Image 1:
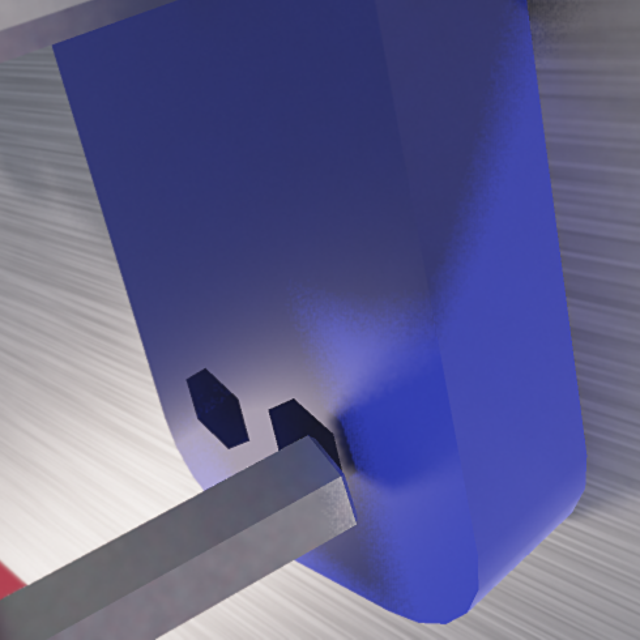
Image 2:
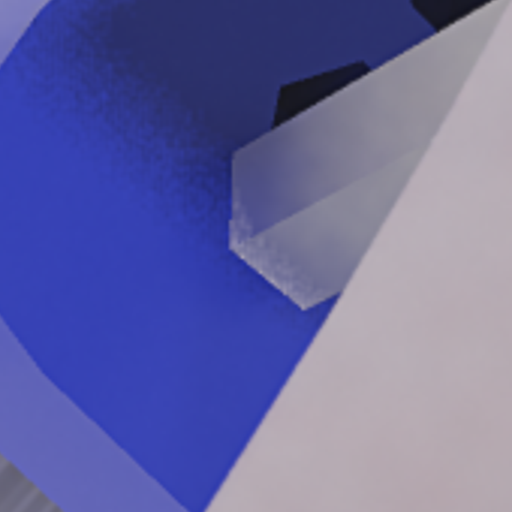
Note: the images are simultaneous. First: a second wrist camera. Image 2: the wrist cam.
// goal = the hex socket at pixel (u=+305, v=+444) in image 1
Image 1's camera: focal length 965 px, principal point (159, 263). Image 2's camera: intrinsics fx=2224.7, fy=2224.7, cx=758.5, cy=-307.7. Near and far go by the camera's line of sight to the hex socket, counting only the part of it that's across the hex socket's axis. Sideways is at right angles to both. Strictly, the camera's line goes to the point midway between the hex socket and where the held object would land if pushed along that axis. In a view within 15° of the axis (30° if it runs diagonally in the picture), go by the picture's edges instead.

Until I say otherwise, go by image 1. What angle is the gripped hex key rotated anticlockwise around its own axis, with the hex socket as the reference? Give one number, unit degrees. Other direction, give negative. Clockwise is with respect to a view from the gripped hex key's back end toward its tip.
+5
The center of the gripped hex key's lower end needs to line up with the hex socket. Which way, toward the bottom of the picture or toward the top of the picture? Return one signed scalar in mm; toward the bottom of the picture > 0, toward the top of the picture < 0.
-3.8
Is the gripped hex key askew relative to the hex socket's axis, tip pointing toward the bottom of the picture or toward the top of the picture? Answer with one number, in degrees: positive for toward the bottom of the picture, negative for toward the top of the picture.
+7
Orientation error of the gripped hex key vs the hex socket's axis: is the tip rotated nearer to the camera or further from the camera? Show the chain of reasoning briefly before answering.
If it were straight, the gripped hex key would be seen about 59° from end-on
It's seen about 71° from end-on
Its back end leans 71 - 59 = 12° further from the camera, so its tip points nearer to the camera
=> Nearer
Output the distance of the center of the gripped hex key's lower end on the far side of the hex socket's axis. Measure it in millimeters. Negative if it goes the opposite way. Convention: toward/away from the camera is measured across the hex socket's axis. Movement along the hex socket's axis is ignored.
-3.7
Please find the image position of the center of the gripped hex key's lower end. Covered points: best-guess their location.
(328, 479)
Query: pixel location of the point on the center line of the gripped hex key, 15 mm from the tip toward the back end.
(184, 559)
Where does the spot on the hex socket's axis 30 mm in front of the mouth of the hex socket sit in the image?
(46, 630)
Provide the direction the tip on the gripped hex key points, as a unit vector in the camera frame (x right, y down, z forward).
[0.88, -0.40, 0.27]
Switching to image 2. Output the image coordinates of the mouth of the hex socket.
(344, 153)
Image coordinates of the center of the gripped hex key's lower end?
(298, 217)
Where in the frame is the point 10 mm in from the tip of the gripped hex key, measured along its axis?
(414, 154)
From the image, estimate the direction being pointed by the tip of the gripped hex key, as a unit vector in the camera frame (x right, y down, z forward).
[-0.68, 0.44, 0.58]
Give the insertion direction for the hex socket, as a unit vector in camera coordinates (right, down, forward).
[-0.61, 0.27, 0.74]
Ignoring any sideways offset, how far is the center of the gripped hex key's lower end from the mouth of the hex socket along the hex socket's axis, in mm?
2.5 mm
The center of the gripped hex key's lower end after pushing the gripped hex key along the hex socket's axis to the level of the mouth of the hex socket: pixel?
(276, 222)
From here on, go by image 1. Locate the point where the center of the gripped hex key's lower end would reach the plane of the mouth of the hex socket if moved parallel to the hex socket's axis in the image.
(347, 465)
